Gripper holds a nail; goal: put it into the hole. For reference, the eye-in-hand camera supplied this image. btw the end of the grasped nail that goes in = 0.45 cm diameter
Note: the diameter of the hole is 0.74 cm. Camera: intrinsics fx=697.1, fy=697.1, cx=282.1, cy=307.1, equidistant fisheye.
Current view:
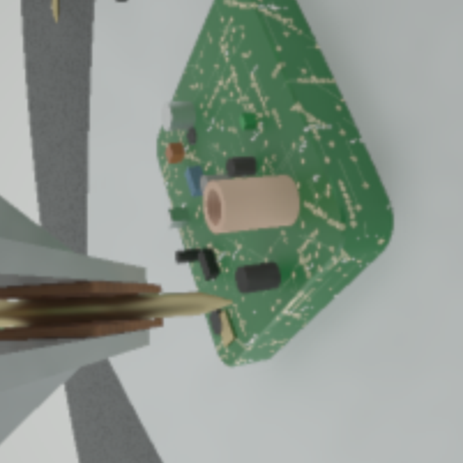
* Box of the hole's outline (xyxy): [206, 189, 221, 225]
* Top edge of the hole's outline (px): [211, 189]
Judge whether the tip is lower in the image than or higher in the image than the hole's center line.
Lower
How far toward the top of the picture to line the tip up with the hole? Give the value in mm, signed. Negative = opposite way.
18.8
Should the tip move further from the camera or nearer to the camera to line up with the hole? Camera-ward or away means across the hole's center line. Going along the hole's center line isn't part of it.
Further
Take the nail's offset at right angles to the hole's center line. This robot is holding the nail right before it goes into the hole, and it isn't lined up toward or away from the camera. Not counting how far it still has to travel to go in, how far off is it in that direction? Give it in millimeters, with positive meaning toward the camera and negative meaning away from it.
+9.1 mm
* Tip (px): [231, 301]
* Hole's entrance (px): [213, 207]
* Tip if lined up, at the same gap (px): [200, 208]
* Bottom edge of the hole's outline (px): [216, 225]
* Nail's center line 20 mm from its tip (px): [128, 307]
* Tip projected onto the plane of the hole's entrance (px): [245, 299]
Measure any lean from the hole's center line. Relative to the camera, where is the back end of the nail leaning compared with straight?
Away from the camera
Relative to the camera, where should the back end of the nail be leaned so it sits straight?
Toward the camera
